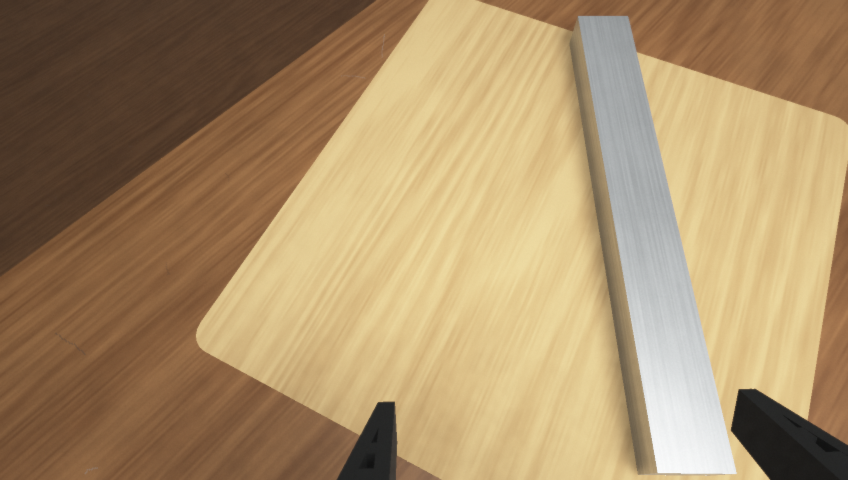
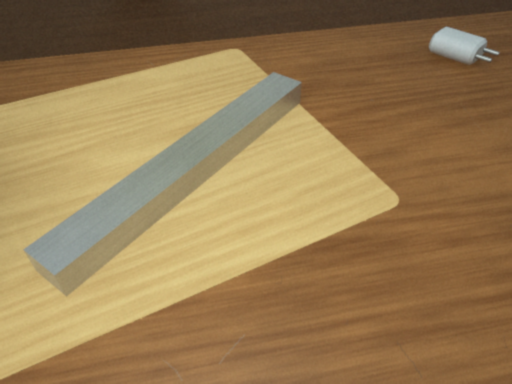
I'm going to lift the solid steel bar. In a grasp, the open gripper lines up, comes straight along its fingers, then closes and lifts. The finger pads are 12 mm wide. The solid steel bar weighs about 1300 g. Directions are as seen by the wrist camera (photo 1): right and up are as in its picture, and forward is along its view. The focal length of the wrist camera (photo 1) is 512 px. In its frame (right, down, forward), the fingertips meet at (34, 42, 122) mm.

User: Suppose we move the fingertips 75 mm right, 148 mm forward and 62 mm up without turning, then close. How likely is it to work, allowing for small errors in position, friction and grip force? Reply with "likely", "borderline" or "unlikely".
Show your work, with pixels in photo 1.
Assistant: Open fingertips: (554, 205) and (707, 200)
Their height above the table: 9 mm
Way in: clear.
The fingers overlap it by 24 mm from their tips.
Width at the pads: 31 mm
Once gripped, the pads press on it head-on.
Weight: about 1300 g
Center of mass: (632, 204)
The pads can hold that.
Answer: likely

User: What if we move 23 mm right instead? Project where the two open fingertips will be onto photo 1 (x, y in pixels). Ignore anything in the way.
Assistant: (493, 420) and (831, 408)

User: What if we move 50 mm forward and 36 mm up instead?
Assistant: (404, 262) and (645, 254)

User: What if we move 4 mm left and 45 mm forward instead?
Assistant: (390, 373) and (637, 364)

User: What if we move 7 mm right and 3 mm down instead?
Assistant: (427, 432) and (764, 420)
